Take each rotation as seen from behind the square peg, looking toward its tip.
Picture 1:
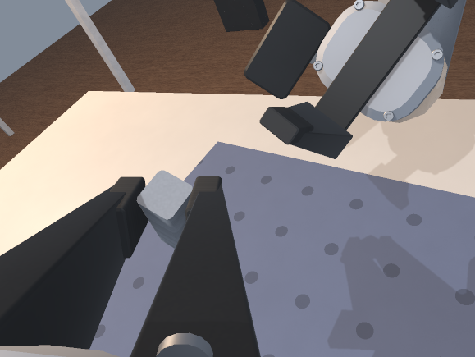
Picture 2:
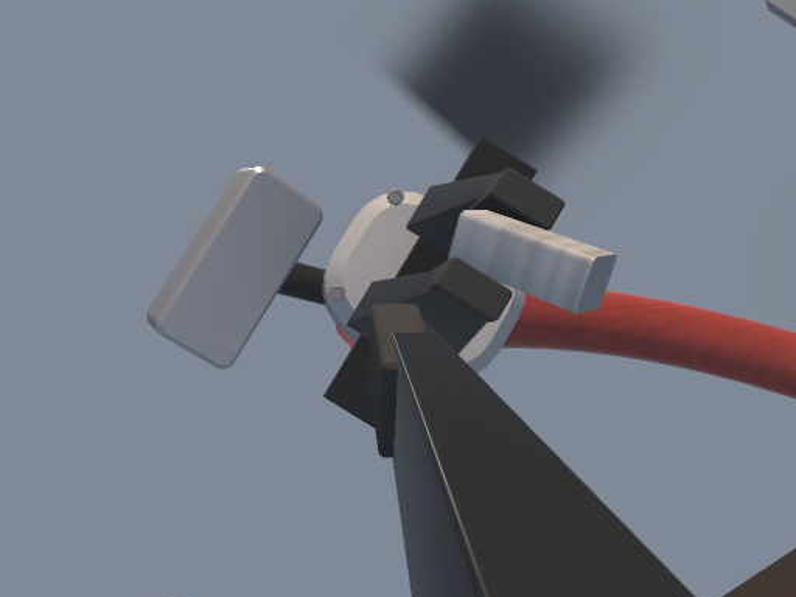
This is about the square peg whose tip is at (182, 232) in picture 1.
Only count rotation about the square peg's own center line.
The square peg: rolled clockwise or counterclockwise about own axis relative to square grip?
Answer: clockwise
